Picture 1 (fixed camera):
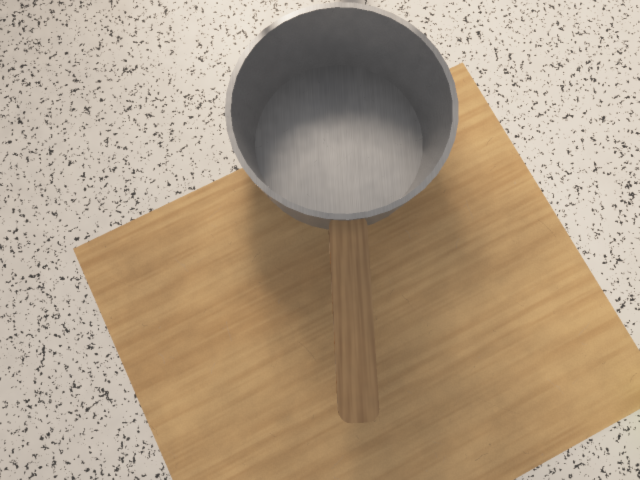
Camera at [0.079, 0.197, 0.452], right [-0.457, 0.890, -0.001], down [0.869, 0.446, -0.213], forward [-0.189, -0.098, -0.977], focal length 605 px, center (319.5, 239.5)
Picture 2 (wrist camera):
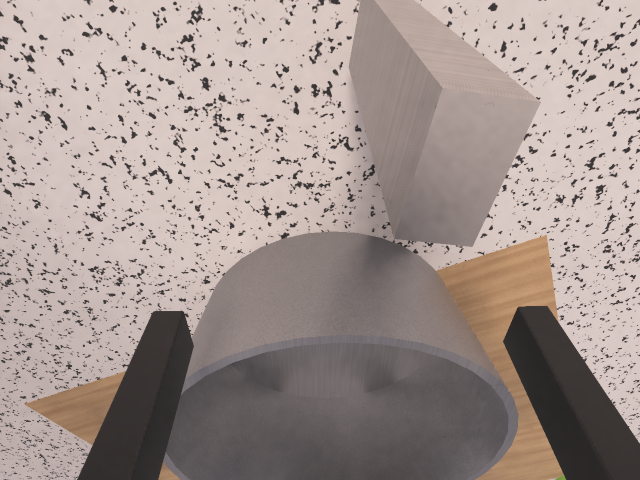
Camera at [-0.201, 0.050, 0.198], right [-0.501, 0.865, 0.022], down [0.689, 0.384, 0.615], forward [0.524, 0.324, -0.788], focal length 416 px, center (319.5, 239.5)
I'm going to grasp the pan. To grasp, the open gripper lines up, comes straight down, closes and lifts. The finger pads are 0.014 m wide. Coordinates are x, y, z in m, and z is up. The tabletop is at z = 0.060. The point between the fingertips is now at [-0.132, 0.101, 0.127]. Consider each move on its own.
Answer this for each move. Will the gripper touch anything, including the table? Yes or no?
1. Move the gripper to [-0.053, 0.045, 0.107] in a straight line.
Yes
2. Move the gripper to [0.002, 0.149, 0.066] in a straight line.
Yes
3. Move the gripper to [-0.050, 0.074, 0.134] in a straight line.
No
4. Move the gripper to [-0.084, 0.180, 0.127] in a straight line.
No
